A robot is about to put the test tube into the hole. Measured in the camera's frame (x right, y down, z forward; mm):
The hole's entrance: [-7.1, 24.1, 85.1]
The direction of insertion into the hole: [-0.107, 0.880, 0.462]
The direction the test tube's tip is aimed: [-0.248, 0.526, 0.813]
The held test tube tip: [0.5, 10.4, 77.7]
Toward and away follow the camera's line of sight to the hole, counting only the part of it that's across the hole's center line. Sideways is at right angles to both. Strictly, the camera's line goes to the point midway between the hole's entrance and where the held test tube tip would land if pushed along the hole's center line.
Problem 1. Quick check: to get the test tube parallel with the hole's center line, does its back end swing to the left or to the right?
left
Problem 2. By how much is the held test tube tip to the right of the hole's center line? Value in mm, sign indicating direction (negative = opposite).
5.9
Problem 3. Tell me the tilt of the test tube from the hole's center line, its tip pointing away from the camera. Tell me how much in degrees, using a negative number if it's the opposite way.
28
